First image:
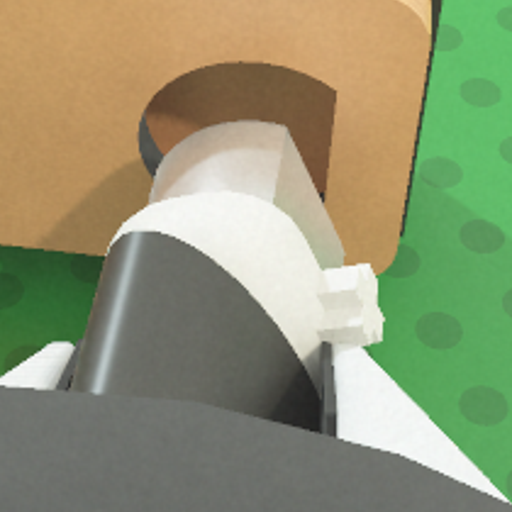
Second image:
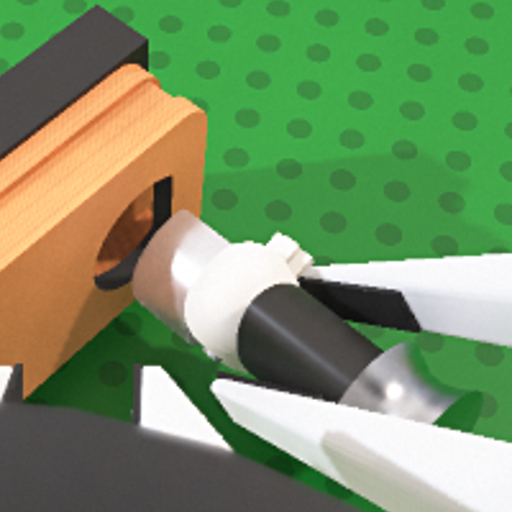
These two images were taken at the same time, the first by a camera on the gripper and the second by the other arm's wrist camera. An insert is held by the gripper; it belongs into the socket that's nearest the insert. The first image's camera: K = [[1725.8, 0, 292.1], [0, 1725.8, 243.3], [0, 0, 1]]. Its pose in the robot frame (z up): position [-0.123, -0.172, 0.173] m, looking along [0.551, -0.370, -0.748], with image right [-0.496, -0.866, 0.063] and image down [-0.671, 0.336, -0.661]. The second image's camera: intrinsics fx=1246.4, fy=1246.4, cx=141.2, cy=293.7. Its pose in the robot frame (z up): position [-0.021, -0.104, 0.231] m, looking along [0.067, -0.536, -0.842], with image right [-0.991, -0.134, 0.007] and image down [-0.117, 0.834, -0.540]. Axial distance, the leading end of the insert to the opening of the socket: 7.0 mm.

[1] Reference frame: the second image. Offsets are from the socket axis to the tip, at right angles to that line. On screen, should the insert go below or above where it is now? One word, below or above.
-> below
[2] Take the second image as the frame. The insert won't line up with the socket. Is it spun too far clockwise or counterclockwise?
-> It's spun 23.7° too far counterclockwise.
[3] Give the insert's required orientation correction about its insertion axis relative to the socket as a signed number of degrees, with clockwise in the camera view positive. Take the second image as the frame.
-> 23.7°
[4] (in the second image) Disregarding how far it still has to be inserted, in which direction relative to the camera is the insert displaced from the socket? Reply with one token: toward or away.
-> away
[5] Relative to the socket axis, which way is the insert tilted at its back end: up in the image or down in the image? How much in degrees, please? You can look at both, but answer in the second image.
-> 0.9° down
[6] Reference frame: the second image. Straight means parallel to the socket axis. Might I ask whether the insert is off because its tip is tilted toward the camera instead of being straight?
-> No
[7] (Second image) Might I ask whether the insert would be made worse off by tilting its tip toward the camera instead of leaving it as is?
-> No
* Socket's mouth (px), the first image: (255, 150)
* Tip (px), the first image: (260, 195)
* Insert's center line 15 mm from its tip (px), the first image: (241, 294)
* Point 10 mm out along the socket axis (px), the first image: (245, 213)
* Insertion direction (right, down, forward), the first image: [0.10, -0.74, 0.66]
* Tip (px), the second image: (173, 250)
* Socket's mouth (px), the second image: (142, 234)
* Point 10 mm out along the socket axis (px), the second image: (180, 262)
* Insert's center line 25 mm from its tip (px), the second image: (269, 326)
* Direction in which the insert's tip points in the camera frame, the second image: [-0.71, -0.58, 0.39]
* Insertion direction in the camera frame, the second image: [-0.73, -0.58, 0.36]
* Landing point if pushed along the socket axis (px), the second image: (146, 230)
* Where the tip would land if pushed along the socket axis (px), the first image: (267, 152)
